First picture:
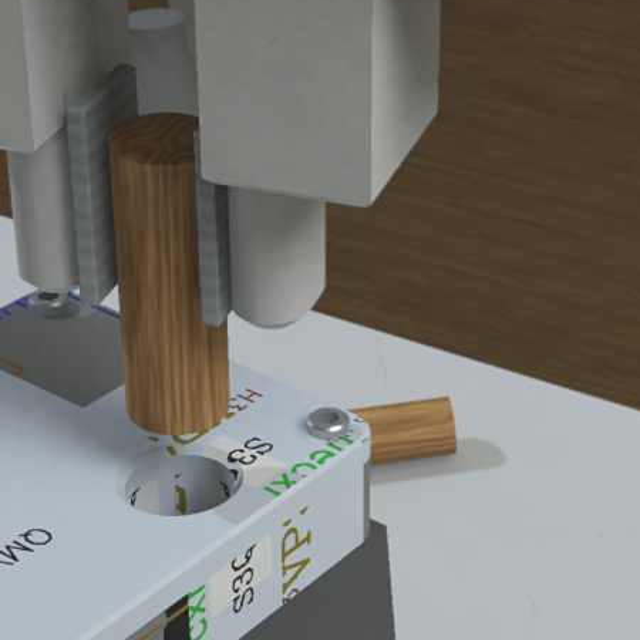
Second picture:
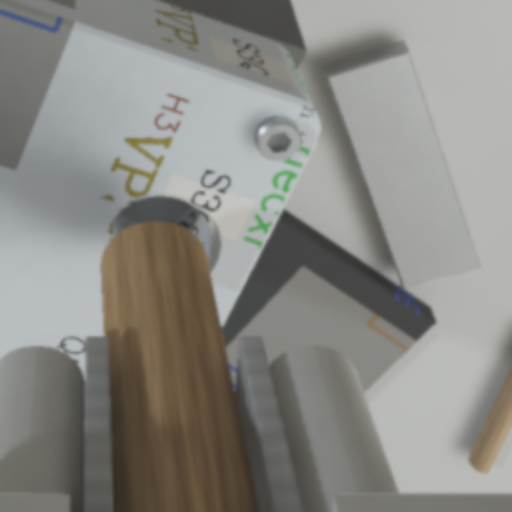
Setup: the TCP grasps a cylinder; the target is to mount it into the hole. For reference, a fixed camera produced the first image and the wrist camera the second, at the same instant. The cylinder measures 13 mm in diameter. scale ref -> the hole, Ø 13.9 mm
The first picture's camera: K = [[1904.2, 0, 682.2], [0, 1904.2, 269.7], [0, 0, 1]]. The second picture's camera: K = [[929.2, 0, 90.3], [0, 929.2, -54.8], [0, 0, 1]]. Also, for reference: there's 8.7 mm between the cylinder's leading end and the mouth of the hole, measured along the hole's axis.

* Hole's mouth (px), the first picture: (179, 478)
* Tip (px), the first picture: (178, 404)
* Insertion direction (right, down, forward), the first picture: [-0.09, 0.87, 0.49]
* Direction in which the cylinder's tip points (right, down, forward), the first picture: [-0.10, 0.84, 0.53]
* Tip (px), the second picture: (154, 265)
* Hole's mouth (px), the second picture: (159, 246)
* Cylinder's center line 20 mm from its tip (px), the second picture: (171, 402)
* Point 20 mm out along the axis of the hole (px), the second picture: (172, 360)
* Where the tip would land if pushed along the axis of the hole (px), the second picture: (149, 221)
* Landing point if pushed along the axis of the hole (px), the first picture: (181, 460)
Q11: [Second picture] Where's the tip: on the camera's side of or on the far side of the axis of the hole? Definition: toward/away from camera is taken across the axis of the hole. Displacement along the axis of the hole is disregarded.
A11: Camera's side
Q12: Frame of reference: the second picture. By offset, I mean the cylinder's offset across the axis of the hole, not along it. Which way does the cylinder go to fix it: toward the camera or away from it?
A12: Away from the camera, 4.0 mm.
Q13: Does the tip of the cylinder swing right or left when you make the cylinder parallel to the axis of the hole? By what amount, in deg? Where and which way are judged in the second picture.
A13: 1.1 deg right
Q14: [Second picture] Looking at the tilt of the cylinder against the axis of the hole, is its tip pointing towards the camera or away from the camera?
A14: Towards
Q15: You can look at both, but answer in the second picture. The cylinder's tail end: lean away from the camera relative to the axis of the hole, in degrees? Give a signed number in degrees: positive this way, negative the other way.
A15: 3.0
